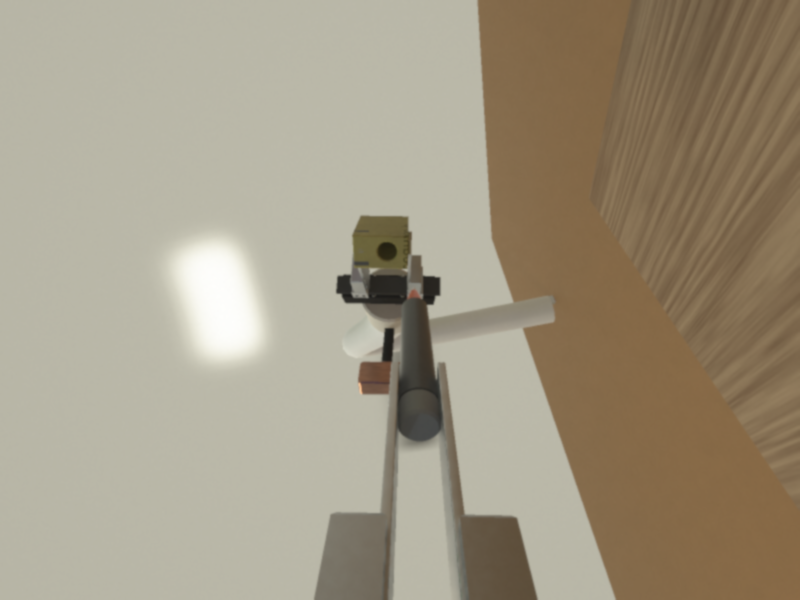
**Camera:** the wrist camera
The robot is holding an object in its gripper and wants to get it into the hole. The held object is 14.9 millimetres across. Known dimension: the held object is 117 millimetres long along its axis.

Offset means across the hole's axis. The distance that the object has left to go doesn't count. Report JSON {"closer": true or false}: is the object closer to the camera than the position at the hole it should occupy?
{"closer": true}

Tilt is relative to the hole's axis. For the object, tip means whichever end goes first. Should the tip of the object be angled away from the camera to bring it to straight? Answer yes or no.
no

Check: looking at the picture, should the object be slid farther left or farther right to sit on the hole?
Farther left

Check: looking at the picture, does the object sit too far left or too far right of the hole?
Too far right
